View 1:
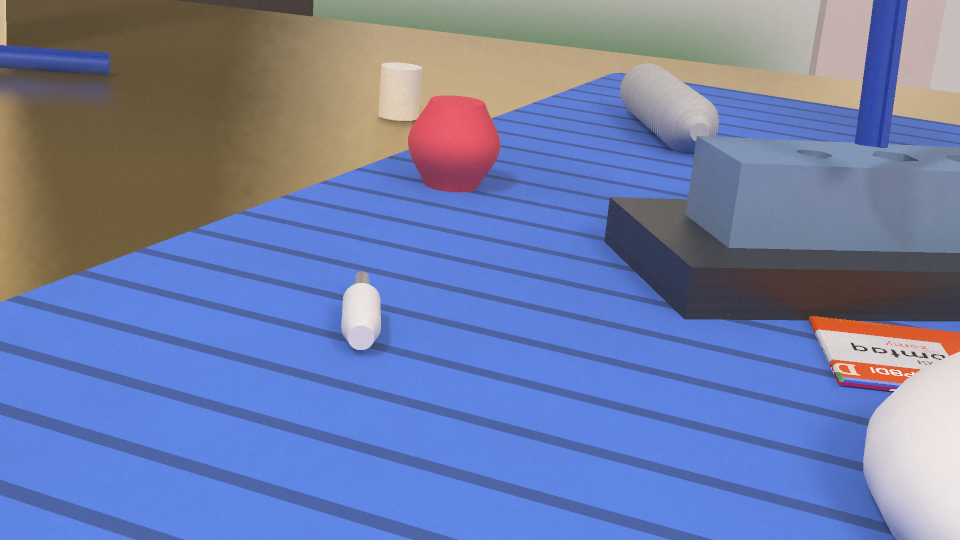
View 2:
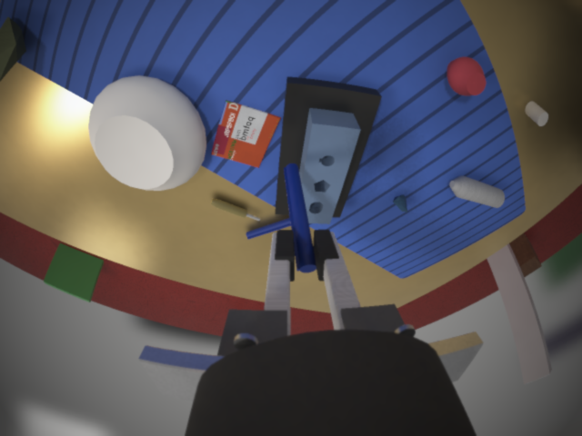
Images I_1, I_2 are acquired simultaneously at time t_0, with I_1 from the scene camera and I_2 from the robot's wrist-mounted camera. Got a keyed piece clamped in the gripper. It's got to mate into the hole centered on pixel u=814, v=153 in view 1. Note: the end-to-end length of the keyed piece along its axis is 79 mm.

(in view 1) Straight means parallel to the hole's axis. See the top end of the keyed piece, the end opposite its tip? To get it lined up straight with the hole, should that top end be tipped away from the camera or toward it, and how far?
Toward the camera, 4 degrees.

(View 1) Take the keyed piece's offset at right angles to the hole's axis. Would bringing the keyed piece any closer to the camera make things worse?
Yes

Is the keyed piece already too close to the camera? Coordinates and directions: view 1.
Yes

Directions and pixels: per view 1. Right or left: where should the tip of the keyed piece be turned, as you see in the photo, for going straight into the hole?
left

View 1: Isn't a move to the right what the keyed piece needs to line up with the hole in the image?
No

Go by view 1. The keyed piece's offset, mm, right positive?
15 mm
